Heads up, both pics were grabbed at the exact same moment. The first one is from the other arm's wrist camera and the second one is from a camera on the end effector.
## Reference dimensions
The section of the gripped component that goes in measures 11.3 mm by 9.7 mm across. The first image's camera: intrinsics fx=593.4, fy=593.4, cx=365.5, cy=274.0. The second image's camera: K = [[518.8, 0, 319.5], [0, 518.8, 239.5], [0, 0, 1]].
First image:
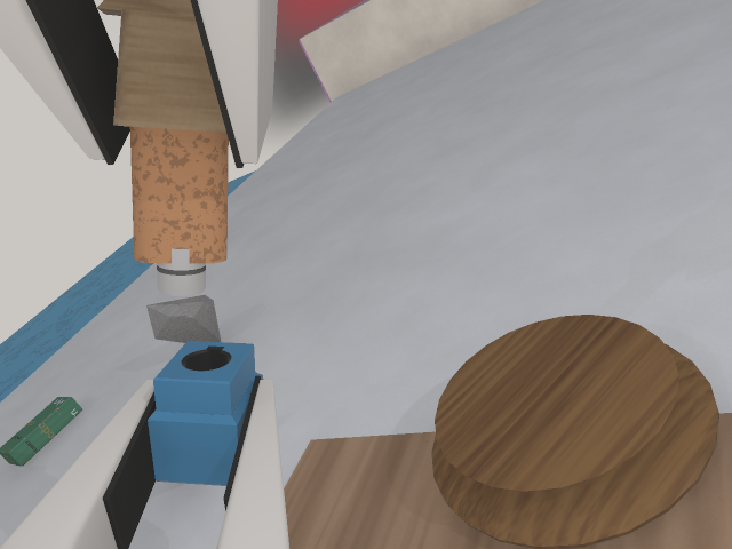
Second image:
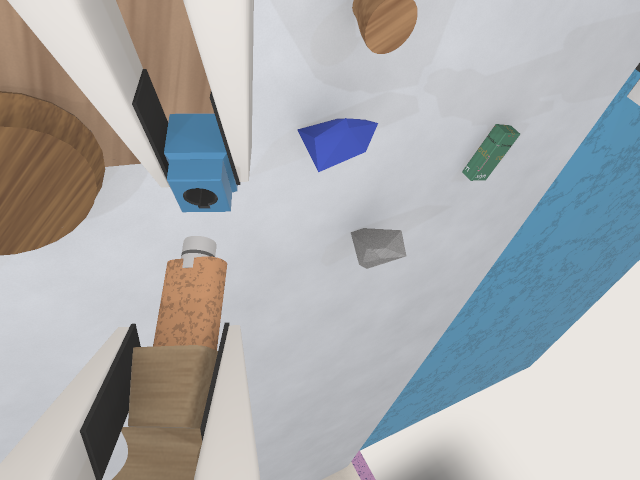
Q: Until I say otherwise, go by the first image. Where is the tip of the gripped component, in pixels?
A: [181, 289]
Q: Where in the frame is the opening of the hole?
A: [206, 359]
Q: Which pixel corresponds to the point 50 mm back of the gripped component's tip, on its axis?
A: [179, 34]
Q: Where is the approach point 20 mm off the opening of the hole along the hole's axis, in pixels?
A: [200, 275]
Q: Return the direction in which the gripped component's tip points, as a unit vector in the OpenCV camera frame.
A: [-0.08, 0.96, 0.27]
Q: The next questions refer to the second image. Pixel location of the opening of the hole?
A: [200, 197]
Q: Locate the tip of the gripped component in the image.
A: [200, 242]
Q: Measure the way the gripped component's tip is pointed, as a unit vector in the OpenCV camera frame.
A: [0.04, -0.91, 0.40]
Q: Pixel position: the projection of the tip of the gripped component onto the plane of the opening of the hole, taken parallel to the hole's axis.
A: [205, 189]
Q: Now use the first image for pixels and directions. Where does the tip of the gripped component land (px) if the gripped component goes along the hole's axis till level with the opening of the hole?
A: [188, 368]
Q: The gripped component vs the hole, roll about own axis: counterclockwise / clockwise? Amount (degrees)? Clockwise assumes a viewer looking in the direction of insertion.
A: Counterclockwise, 19 deg
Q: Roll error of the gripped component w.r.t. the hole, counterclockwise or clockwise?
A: Counterclockwise
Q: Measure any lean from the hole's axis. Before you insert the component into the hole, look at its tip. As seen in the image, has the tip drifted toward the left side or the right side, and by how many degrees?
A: The left side, 4 degrees
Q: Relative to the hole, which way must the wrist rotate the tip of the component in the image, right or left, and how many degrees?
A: Right, 4 degrees
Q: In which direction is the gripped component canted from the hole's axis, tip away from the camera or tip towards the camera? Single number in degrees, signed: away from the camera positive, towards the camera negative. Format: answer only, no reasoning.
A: -1
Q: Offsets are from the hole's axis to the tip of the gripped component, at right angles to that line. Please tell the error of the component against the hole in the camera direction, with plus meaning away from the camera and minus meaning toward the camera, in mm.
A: -3.3 mm
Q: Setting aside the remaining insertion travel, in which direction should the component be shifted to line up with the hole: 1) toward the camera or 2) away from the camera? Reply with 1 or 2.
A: 2
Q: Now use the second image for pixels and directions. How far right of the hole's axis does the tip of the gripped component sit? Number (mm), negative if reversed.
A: 1.3
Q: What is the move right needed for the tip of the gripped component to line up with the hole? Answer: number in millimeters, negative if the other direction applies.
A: -1.3
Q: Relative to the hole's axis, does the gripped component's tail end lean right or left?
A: Left
